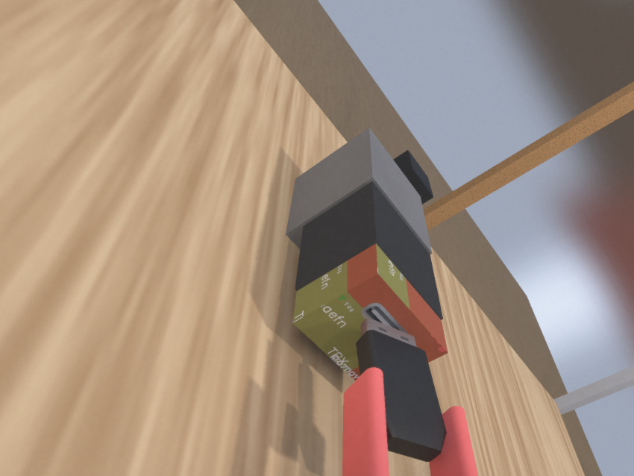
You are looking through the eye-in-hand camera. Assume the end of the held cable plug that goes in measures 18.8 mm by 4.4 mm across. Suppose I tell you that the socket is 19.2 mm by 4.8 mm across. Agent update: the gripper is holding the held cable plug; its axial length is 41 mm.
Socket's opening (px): [387, 326]
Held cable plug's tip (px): [387, 331]
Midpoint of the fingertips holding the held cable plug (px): [404, 402]
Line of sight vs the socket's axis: 43°
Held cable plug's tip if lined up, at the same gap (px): [387, 331]
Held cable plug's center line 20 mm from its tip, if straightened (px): [391, 380]
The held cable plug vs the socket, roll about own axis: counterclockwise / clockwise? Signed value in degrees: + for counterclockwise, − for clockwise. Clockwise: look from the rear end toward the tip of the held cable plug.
20
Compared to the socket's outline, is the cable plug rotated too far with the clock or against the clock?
against
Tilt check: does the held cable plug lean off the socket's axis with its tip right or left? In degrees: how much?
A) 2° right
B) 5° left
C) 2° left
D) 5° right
B
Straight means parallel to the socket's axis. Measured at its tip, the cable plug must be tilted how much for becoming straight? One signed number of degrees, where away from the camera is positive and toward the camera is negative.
+4°
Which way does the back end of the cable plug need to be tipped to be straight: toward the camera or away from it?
The back end needs to be tipped toward the camera.
